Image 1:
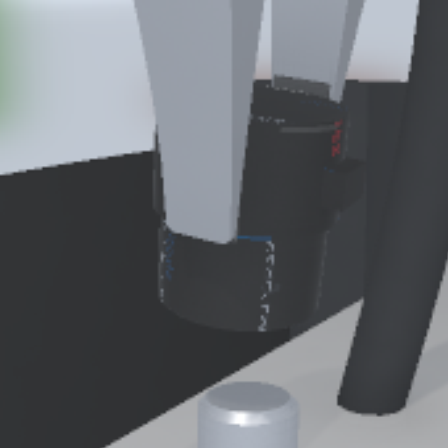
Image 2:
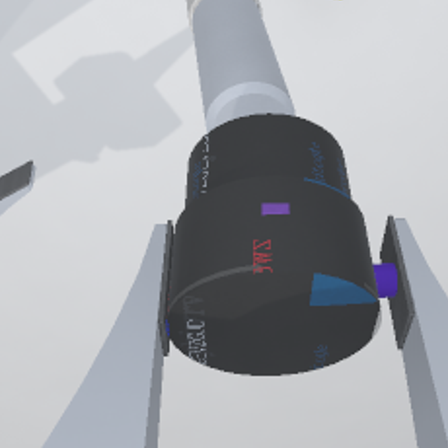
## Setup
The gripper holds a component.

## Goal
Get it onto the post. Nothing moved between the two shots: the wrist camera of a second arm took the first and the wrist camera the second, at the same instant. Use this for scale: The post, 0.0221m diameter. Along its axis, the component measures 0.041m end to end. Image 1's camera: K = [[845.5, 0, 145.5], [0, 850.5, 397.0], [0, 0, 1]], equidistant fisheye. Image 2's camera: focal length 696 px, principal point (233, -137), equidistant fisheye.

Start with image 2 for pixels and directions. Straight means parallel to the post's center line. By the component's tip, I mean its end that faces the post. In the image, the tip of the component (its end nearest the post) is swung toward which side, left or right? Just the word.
right
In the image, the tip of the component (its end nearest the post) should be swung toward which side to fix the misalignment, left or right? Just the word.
left
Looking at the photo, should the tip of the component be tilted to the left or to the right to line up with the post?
To the left.
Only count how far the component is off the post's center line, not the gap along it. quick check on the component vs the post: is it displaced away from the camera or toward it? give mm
toward the camera, 2.4 mm
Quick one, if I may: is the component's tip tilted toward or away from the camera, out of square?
Toward
